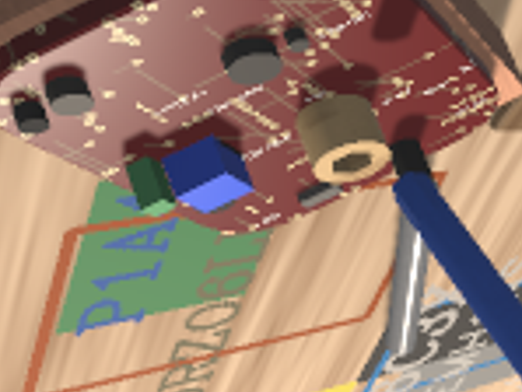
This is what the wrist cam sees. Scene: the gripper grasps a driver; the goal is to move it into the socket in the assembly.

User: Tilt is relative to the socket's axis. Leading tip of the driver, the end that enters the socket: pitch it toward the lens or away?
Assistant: Toward the lens

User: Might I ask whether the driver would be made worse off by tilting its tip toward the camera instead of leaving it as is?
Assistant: No

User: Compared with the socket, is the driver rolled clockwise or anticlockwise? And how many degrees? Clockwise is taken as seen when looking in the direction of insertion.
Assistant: Unclear from this view: probably between 18° clockwise and 21° anticlockwise. I'd look again from closer, or from another side.

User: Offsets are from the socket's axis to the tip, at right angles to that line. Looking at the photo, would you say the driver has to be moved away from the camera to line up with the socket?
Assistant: Yes

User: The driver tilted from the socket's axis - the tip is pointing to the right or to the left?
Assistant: left

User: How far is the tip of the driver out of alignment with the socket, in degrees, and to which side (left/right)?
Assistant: 10 degrees, left

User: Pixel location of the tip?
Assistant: [408, 185]

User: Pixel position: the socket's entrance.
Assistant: [352, 162]

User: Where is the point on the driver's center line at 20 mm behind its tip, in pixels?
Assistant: [467, 266]

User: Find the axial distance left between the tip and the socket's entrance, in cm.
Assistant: 0.79 cm

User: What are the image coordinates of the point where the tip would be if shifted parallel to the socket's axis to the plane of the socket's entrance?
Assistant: [392, 143]

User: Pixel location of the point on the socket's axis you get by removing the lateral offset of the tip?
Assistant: [369, 204]
